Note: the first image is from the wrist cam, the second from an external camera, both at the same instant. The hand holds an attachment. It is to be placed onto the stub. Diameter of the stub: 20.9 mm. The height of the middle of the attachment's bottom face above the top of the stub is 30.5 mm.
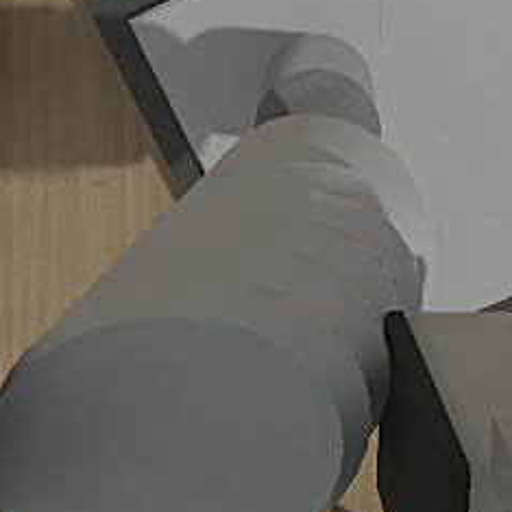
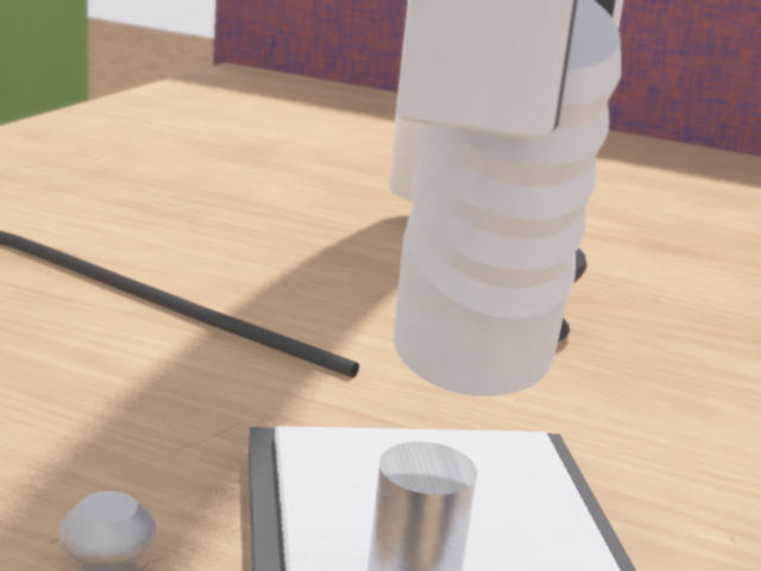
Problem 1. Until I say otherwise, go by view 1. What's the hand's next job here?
Tilt the attachment's rear end 14 degrees to the right and 4 degrees toward the top of the picture, pivoting on its leading end. Shift the attachment 5.8 mm toward the top of the picture. Then guide it straight on.
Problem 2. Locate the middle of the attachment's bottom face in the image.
(315, 220)
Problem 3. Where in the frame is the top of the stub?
(317, 131)
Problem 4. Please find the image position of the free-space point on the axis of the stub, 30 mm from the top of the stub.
(317, 180)
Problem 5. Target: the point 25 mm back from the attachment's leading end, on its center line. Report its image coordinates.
(269, 287)
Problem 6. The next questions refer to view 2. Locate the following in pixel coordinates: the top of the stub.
(428, 466)
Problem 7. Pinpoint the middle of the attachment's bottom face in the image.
(473, 343)
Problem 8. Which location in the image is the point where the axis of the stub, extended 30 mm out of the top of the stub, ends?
(445, 338)
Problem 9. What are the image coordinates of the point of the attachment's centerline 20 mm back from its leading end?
(487, 261)
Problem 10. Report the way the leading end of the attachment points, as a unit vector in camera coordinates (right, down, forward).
[-0.08, 0.81, 0.59]
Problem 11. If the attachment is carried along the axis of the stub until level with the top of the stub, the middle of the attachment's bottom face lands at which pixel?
(454, 474)
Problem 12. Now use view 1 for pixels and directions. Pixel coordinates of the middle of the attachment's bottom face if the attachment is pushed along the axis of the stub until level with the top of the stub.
(315, 165)
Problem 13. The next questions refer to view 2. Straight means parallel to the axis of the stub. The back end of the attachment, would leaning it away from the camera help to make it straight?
Yes
